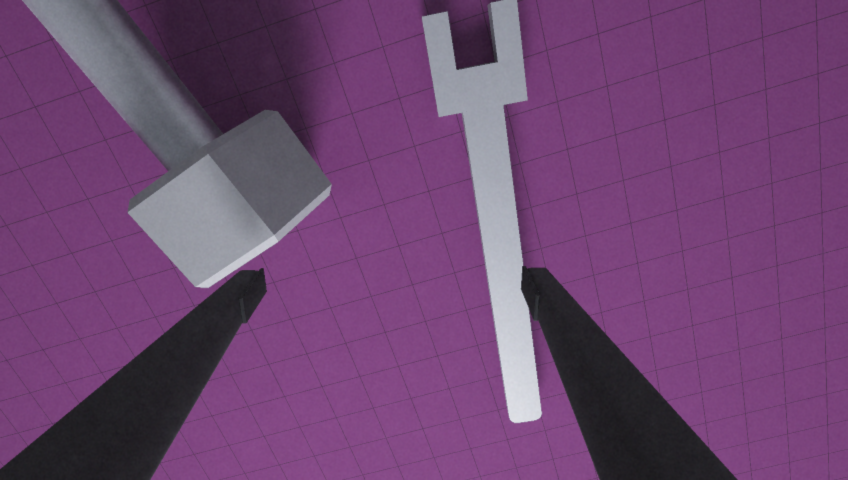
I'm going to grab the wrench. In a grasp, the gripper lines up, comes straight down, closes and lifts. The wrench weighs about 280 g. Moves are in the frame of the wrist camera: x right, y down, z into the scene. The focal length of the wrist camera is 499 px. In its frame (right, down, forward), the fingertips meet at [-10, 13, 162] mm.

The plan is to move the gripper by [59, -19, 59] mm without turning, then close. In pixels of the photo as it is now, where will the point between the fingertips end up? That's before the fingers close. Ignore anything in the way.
[533, 224]

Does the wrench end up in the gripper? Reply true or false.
true
